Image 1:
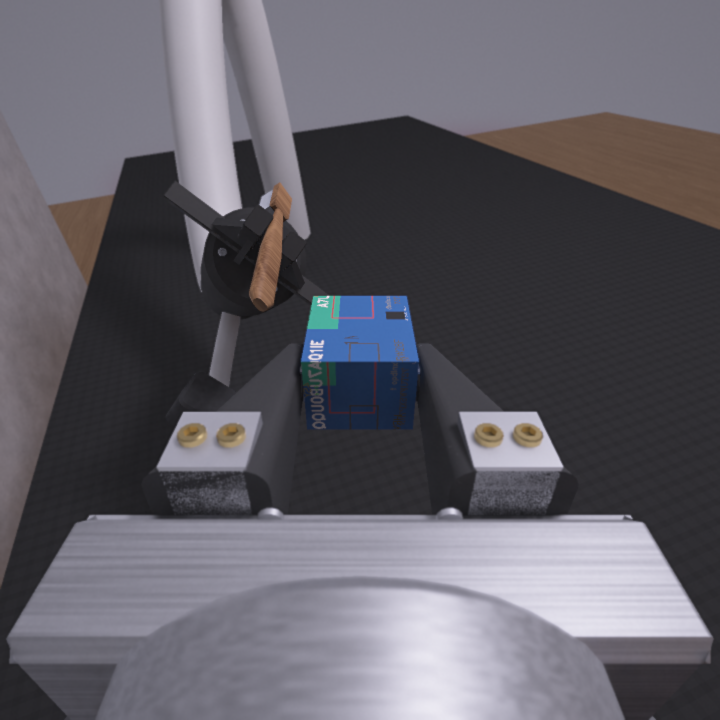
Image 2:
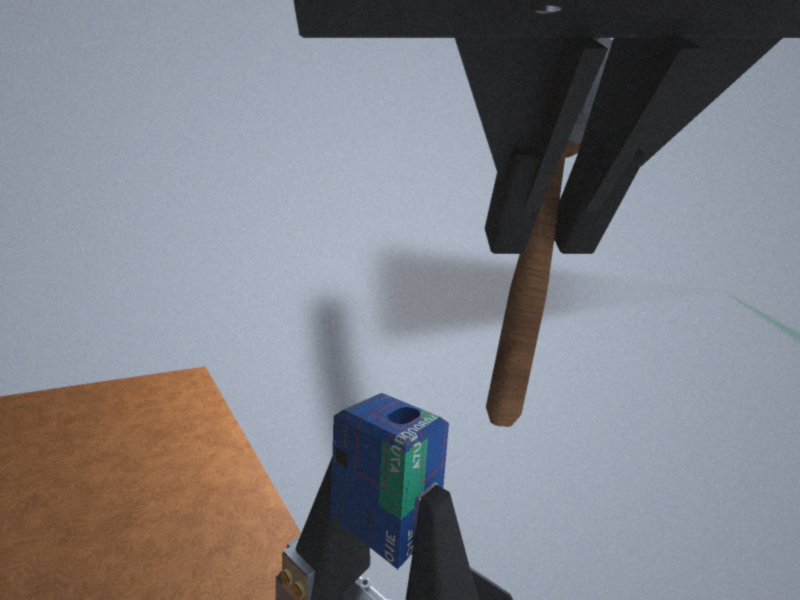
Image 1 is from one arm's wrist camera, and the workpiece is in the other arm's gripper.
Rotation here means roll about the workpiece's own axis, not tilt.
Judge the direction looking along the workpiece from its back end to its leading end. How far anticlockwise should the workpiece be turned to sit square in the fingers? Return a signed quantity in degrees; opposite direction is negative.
-21
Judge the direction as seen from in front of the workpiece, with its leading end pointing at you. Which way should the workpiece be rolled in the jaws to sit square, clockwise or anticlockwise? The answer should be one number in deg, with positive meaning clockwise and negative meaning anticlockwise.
-21
